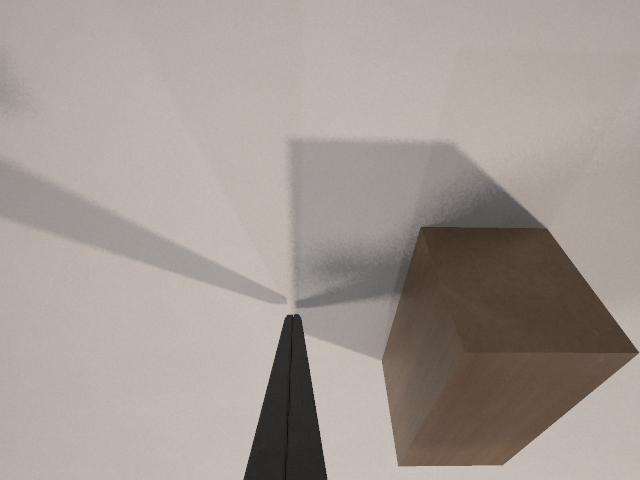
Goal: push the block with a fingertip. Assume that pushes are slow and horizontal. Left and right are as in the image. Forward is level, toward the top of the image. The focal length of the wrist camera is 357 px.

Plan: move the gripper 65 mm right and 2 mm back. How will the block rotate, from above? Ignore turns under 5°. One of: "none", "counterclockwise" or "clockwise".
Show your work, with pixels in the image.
The push goes from [293, 317] to [457, 318].
In the image, it goes mostly right.
The center of mass is at [465, 358]. Projected to the push's height, it's at [452, 318].
The push's line passes through the center of mass.
Pushing right, through the center of mass, slides it with almost no turn.
Answer: none
